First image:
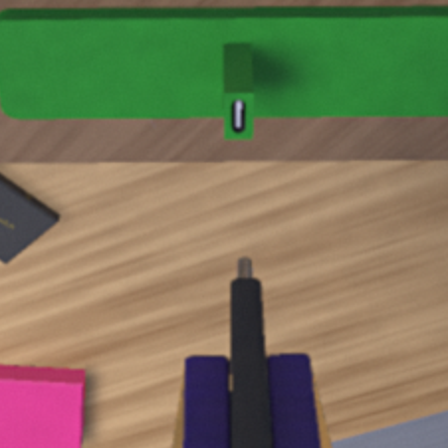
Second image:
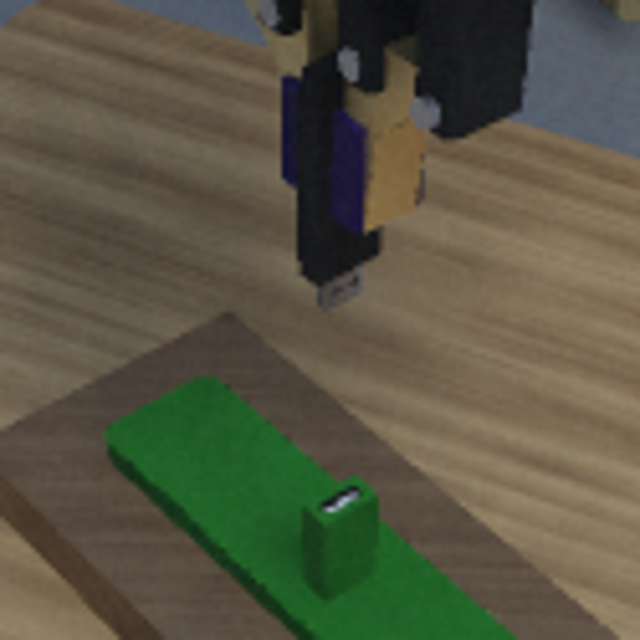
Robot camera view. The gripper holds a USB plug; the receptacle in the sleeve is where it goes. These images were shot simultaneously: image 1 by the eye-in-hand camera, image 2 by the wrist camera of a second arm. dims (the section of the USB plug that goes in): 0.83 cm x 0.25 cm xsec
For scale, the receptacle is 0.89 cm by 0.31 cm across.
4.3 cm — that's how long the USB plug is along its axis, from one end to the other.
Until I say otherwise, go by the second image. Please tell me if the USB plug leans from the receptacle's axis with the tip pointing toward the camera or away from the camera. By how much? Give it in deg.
0 degrees
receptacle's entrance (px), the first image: (238, 116)
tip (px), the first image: (244, 273)
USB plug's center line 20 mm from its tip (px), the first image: (248, 375)
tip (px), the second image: (340, 299)
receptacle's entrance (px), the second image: (340, 499)
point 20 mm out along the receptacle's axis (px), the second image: (340, 414)
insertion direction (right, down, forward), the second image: [0.02, 0.61, 0.79]
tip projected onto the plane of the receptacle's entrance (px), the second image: (340, 499)
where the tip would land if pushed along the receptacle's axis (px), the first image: (238, 116)
